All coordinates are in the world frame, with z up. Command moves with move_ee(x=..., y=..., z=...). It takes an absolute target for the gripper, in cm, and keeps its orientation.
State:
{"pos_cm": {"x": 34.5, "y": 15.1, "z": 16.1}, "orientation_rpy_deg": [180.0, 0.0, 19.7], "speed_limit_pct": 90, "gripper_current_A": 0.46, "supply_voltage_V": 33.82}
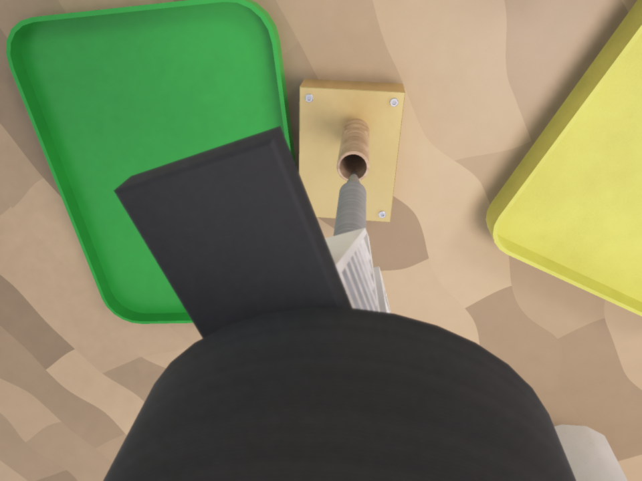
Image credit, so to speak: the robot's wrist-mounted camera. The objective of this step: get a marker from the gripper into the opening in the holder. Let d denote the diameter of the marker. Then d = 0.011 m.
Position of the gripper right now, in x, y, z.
{"x": 34.5, "y": 15.1, "z": 16.1}
